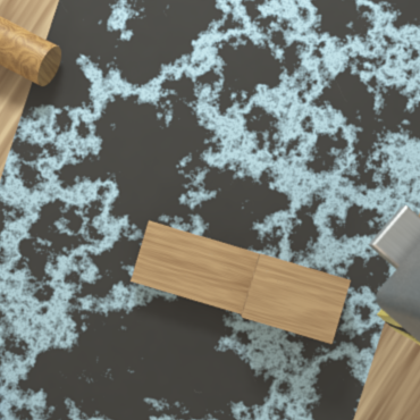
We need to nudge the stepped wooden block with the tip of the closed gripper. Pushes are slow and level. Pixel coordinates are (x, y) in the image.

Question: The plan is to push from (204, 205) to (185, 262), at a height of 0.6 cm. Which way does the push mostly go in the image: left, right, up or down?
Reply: down

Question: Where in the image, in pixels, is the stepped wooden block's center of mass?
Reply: (257, 285)

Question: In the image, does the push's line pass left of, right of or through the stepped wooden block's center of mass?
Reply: Left of it

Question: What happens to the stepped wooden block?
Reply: It slides, and turns counterclockwise by about 20° (seen from above).
